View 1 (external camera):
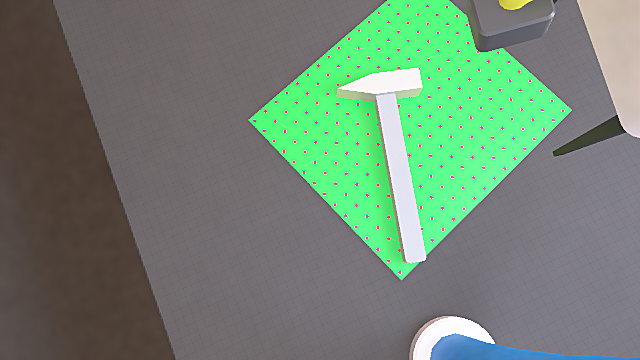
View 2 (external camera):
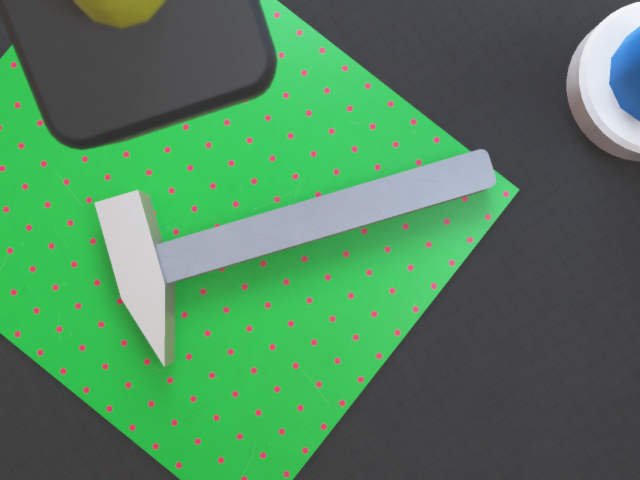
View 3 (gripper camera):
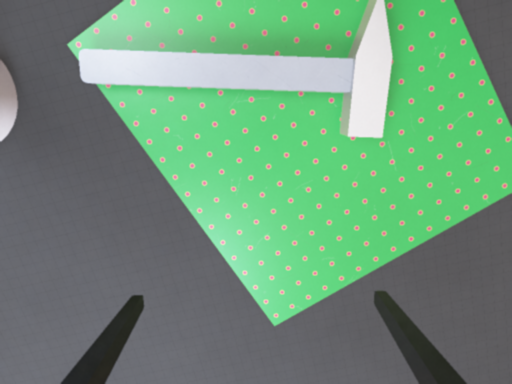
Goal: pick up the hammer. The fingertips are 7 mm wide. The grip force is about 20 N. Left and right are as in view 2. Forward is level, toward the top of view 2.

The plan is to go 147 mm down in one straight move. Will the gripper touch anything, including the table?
Yes
